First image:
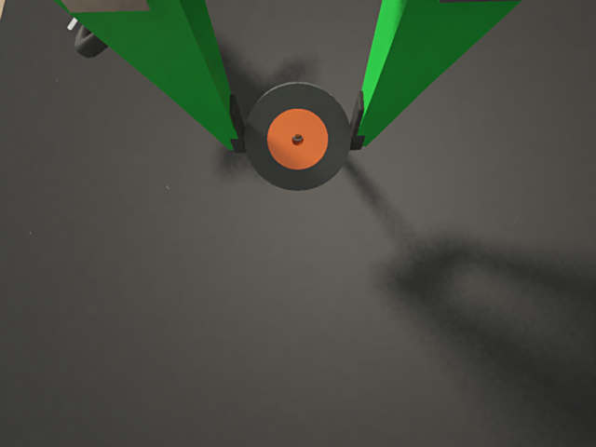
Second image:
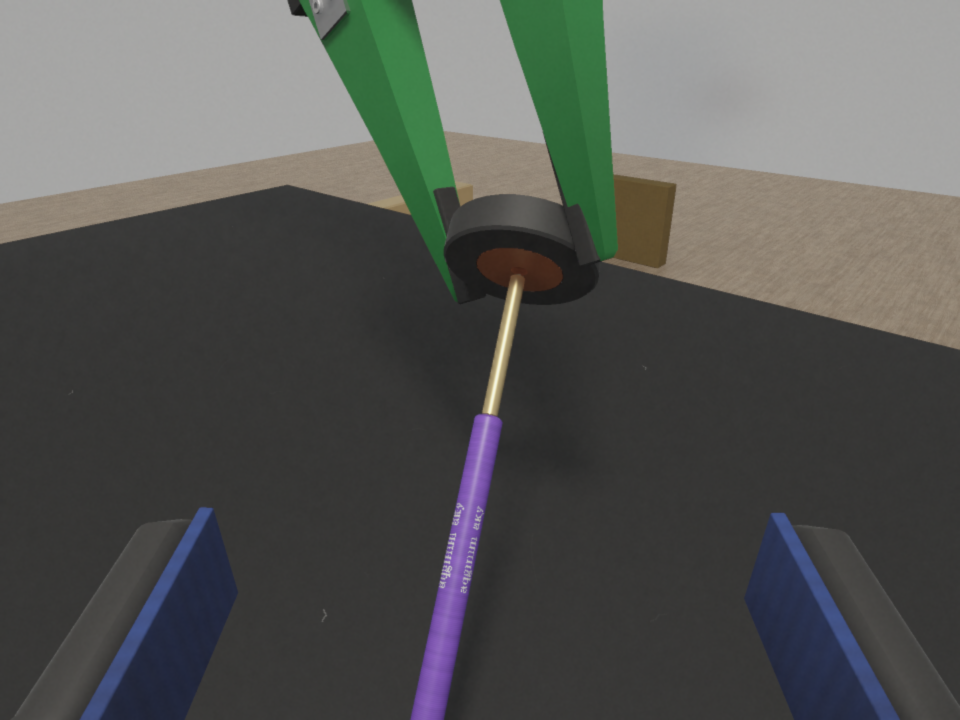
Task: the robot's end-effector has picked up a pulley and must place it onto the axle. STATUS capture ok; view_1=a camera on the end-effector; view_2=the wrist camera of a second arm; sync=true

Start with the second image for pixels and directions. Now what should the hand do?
It's lined up and straight, so slide it straight on.
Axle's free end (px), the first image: [297, 134]
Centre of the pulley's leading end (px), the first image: [297, 135]
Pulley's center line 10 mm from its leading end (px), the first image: [297, 140]
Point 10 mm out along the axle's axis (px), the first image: [297, 139]
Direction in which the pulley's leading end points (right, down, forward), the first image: [-0.01, -0.40, 0.92]
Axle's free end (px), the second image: [518, 276]
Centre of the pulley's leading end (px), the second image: [519, 271]
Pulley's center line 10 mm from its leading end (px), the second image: [525, 240]
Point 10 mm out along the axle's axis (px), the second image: [524, 245]
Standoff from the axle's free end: 1.6 mm
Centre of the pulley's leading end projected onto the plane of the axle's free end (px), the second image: [518, 276]
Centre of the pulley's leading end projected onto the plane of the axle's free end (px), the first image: [297, 134]
